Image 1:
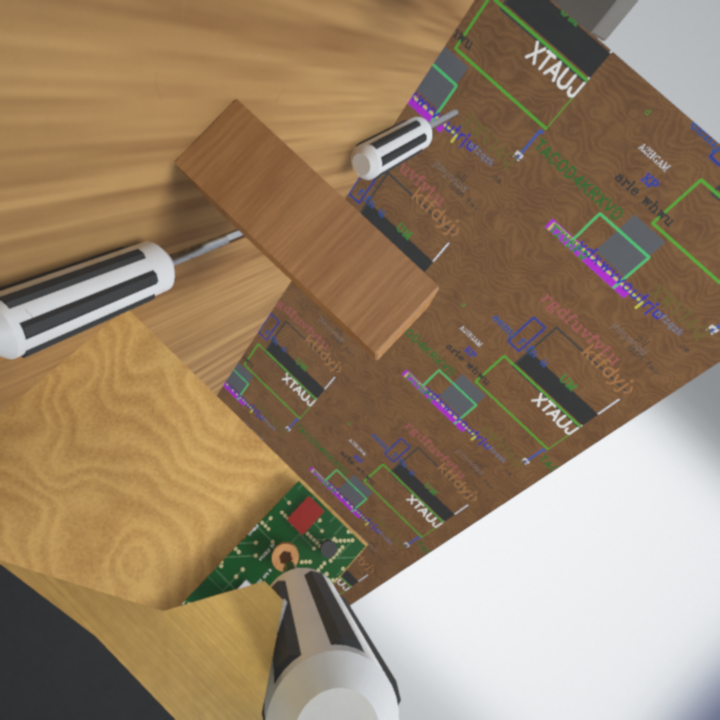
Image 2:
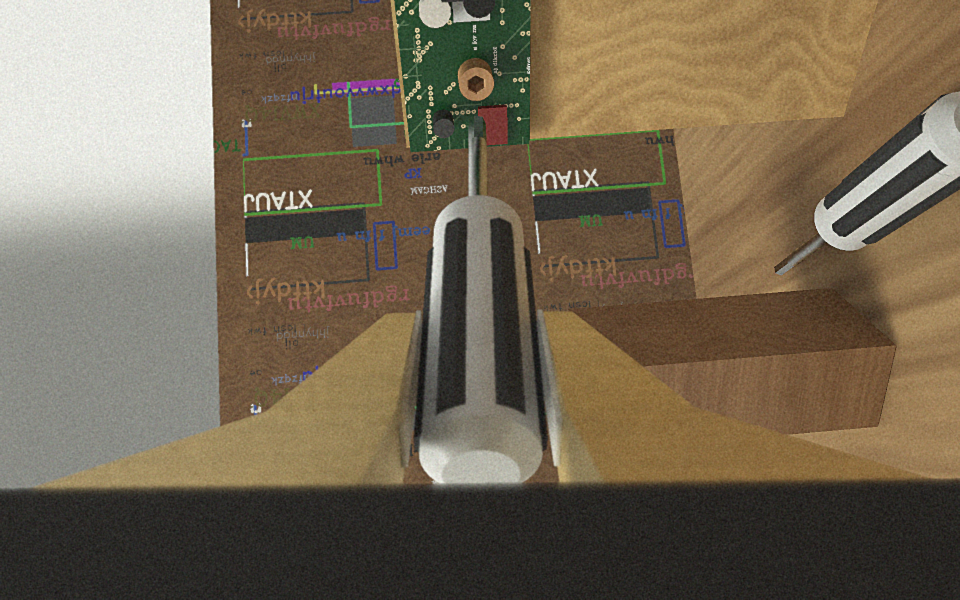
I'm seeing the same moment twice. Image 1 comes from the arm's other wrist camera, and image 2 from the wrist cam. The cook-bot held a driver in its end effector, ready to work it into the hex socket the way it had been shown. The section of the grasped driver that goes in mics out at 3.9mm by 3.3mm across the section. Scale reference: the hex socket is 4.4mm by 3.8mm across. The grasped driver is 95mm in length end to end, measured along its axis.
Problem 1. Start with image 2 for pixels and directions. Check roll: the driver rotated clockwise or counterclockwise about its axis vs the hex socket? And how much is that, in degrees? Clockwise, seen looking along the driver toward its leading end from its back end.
20° counterclockwise
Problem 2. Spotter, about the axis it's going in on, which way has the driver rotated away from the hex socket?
Counterclockwise
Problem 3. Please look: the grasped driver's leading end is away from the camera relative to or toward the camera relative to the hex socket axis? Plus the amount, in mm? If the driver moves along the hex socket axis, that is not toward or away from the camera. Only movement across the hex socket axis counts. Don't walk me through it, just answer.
0.6 mm away
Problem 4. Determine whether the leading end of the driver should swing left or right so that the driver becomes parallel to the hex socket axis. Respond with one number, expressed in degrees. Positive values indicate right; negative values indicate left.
-4
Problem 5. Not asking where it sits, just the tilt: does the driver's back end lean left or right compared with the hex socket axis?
left
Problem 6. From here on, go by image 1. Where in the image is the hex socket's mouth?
[285, 557]
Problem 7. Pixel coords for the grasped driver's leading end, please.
[289, 567]
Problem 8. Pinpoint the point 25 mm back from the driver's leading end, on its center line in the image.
[295, 588]
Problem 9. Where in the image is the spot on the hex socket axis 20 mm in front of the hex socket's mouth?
[284, 567]
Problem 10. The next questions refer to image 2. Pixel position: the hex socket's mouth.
[476, 84]
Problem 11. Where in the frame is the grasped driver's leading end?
[477, 122]
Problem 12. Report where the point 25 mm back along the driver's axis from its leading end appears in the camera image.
[478, 182]
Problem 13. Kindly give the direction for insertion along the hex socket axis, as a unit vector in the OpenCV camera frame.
[-0.08, -0.64, 0.77]
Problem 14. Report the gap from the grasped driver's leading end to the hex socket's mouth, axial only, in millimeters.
18.2
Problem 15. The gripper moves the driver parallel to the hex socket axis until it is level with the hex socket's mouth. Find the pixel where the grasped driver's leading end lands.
[471, 87]
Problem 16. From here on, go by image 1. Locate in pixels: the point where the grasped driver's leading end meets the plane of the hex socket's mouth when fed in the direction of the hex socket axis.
[289, 558]
